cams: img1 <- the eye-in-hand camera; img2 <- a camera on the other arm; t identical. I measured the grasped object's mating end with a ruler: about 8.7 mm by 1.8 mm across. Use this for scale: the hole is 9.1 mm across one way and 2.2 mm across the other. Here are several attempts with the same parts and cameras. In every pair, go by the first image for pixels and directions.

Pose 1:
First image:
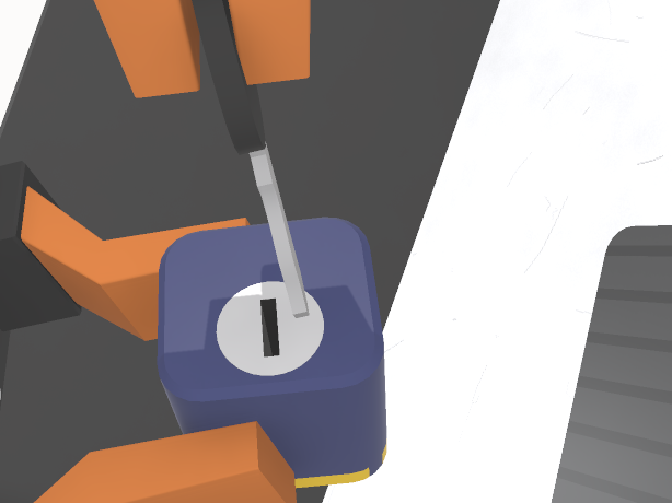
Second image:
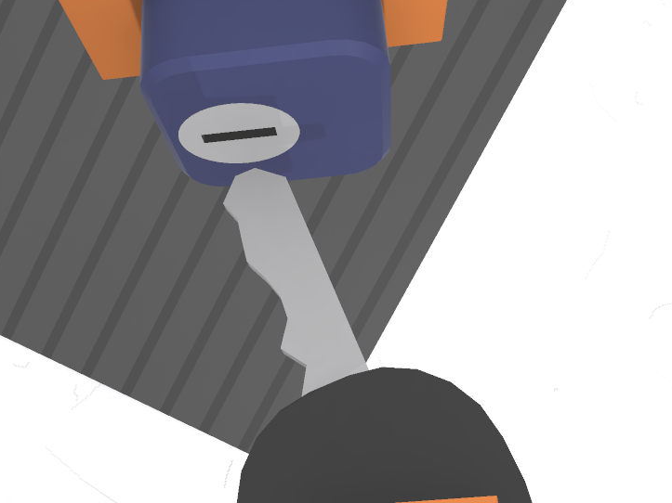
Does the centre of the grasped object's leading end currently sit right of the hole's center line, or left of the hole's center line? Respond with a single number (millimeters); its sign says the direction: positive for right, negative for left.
5
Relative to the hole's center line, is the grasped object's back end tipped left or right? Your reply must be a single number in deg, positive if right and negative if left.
-4
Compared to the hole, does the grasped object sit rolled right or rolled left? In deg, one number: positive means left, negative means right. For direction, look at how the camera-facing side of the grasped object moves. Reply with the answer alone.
-4
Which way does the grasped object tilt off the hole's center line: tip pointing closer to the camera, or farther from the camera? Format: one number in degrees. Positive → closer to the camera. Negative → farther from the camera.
18
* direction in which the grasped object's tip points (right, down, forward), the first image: [0.23, 0.81, 0.54]

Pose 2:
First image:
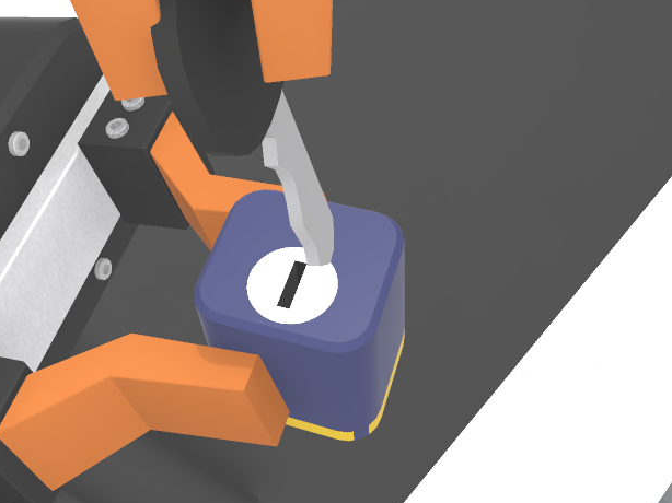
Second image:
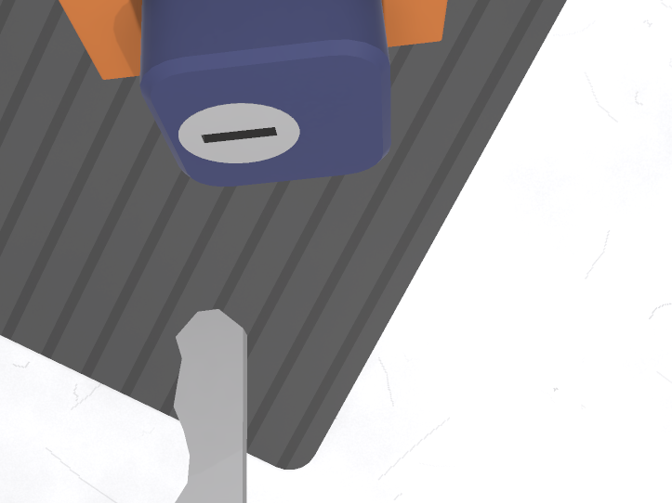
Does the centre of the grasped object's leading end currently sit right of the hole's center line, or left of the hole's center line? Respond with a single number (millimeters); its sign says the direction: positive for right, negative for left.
6
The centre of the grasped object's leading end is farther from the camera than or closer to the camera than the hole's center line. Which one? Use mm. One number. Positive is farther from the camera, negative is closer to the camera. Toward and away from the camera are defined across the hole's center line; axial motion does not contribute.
-9
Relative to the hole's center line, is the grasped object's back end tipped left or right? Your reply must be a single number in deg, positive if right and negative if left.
-11
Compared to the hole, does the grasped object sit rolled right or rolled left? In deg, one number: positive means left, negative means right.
-5
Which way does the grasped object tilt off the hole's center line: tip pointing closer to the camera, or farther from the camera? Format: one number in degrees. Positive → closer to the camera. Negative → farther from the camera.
5
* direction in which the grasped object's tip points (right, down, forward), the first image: [0.30, 0.65, 0.70]

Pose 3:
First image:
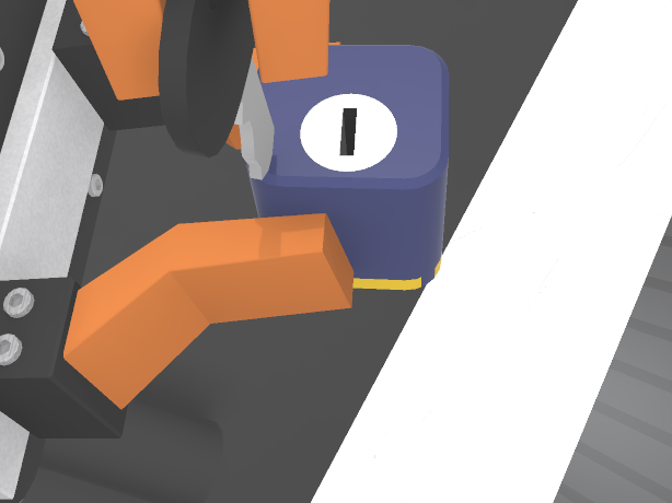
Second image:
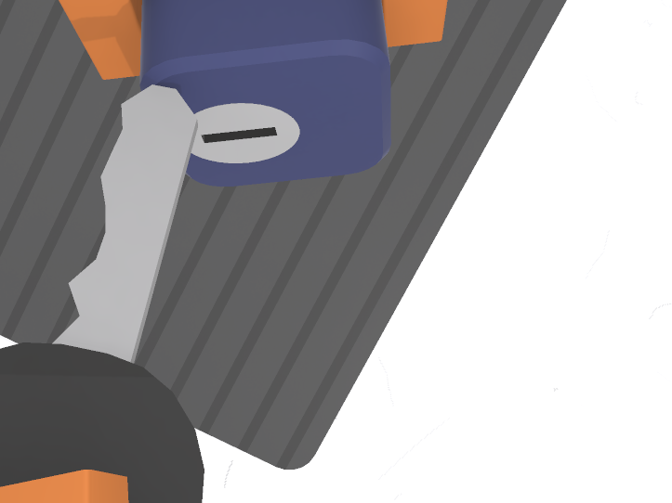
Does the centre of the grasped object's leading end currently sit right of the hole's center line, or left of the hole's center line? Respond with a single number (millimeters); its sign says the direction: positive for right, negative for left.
-13
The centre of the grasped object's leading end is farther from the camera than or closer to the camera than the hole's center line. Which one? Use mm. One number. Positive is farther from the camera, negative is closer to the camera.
-4
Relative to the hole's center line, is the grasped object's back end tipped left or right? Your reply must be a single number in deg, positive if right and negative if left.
-2
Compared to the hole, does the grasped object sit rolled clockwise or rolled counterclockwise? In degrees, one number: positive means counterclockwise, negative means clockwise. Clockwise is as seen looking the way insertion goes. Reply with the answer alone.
-9
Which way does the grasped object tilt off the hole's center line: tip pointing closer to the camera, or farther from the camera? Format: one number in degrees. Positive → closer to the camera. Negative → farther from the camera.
-14
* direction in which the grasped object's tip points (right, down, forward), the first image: [0.13, 0.32, 0.94]

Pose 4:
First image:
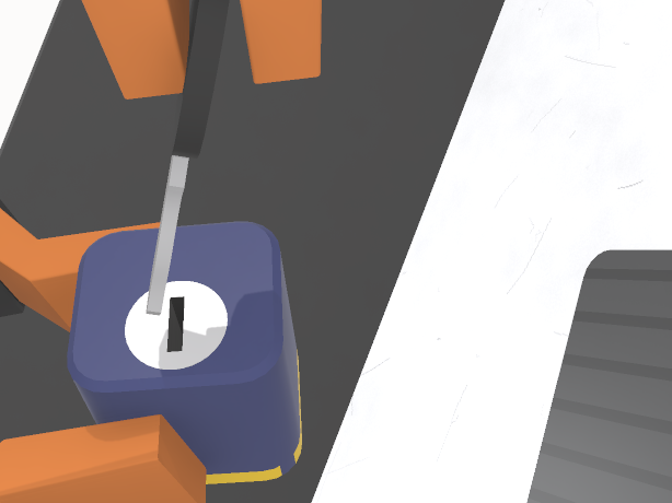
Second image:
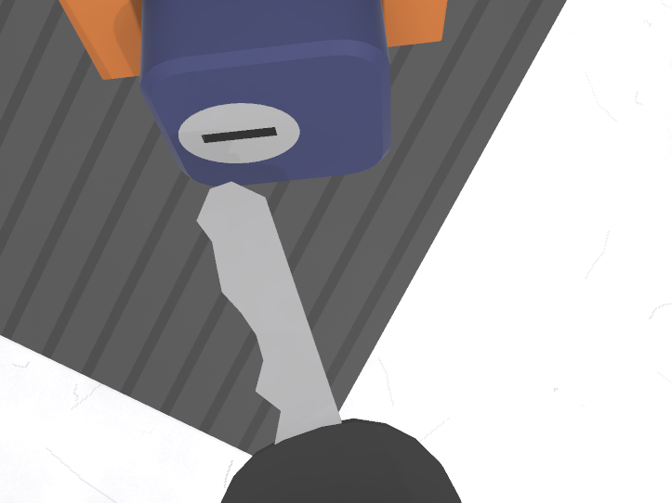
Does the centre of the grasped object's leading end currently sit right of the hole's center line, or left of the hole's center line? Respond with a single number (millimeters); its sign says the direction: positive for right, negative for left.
-2
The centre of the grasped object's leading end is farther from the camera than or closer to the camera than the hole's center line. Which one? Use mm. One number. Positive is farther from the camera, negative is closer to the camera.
-1
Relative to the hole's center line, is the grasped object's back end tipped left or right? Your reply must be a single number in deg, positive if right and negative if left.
21
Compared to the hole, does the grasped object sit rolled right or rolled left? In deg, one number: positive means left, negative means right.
1
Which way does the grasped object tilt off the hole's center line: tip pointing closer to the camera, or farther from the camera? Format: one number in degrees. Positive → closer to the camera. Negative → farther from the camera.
8
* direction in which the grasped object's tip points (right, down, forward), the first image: [-0.19, 0.80, 0.57]
